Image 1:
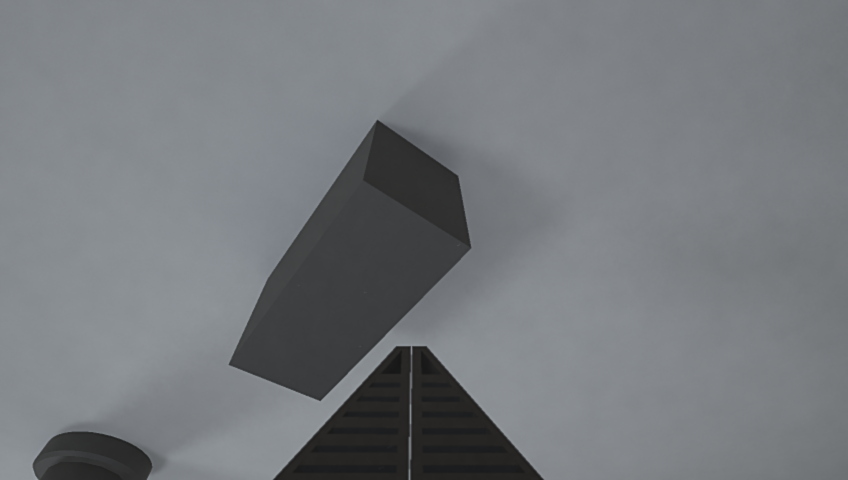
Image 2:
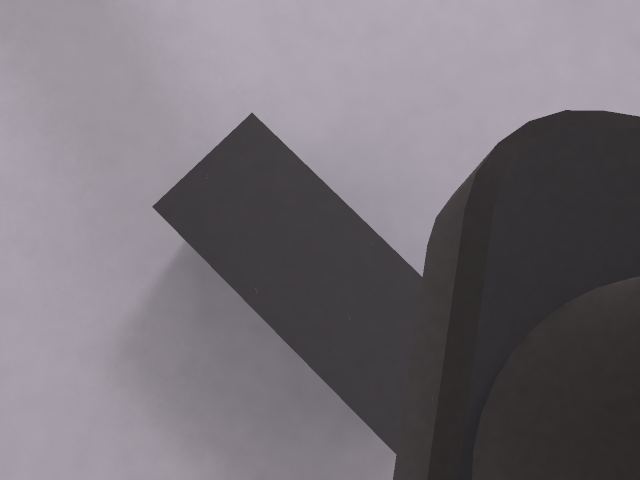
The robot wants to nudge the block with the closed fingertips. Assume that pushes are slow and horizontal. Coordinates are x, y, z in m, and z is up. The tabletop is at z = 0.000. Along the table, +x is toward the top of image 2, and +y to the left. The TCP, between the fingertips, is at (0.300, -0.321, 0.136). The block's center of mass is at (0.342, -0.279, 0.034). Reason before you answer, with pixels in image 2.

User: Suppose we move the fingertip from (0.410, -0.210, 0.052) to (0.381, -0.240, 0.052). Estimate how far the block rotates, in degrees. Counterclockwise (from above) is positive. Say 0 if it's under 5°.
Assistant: Center of mass: (321, 285)
Path: (157, 119) to (226, 186)
The line of the push goes through the center of mass.
That leaves almost no lever to turn it.
Answer: 0
